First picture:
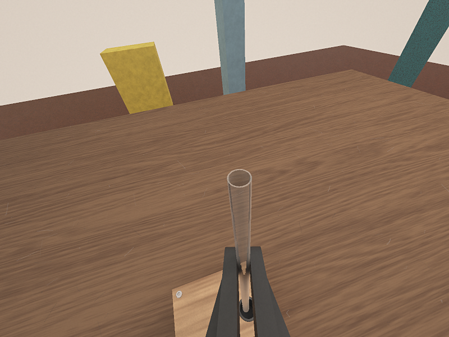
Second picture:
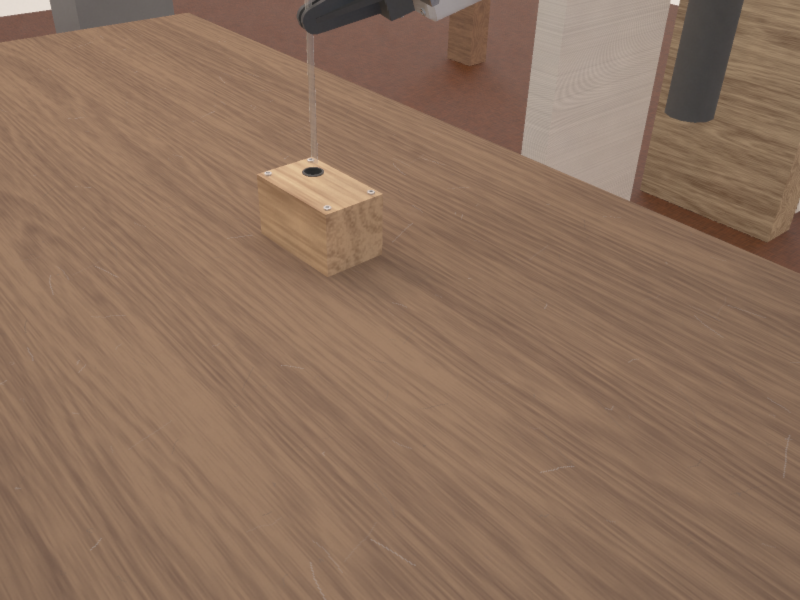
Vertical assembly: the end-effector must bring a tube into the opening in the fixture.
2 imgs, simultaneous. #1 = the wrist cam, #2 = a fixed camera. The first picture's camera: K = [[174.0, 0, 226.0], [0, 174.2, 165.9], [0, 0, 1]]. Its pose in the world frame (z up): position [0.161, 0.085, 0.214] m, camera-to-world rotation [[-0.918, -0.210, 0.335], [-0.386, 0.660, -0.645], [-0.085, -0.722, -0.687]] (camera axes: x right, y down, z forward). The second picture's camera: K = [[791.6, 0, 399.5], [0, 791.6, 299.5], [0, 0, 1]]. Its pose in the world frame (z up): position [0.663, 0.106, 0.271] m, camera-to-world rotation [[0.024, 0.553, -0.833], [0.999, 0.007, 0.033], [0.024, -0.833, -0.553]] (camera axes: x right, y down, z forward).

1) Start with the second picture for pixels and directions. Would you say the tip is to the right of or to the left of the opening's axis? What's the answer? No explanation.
right
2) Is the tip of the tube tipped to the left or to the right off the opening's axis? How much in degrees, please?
0°
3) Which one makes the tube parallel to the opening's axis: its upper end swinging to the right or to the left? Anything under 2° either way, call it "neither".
neither
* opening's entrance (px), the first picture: (247, 308)
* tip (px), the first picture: (245, 308)
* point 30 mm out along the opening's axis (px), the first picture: (247, 300)
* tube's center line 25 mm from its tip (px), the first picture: (245, 301)
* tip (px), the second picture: (314, 162)
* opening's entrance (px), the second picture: (313, 171)
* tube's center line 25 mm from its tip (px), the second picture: (313, 126)
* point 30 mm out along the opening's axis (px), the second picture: (311, 128)
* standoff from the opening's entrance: 6.8 mm
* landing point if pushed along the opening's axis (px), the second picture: (315, 171)
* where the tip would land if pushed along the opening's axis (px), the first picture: (245, 309)
